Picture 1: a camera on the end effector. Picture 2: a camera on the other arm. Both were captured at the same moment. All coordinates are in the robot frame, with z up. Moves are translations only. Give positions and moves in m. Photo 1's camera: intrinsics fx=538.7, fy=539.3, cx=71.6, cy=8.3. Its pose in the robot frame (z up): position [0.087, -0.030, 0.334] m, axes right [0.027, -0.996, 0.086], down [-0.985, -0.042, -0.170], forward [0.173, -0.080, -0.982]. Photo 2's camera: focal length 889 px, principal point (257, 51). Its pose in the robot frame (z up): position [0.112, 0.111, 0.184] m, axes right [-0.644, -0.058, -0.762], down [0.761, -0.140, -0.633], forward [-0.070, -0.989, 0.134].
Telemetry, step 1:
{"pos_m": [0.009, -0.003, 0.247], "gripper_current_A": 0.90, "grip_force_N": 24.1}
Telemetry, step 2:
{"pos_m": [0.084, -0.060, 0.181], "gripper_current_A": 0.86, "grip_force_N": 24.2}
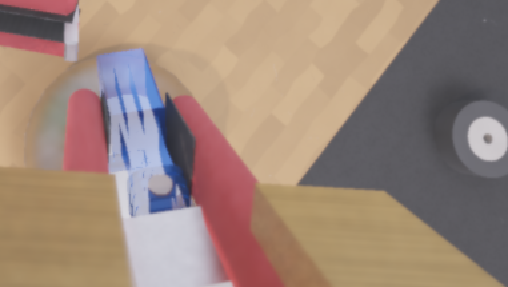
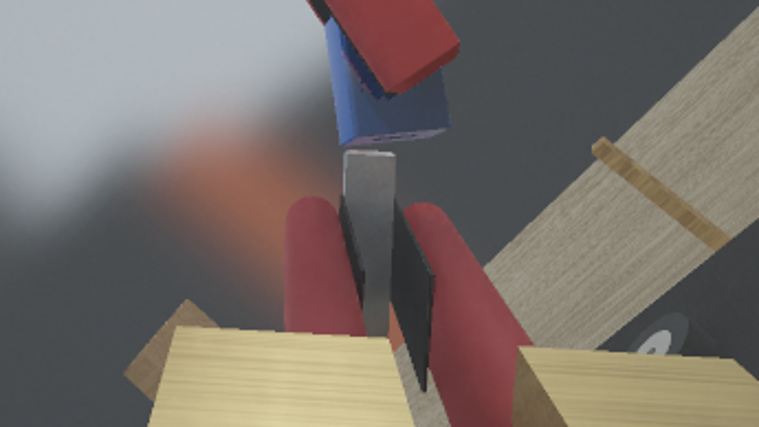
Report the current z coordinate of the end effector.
0.181 m
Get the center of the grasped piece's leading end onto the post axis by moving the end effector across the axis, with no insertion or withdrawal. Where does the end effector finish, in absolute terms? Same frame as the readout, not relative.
[0.088, -0.045, 0.185]
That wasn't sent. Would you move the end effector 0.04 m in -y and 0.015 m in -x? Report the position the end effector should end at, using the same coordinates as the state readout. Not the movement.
[0.069, -0.100, 0.181]
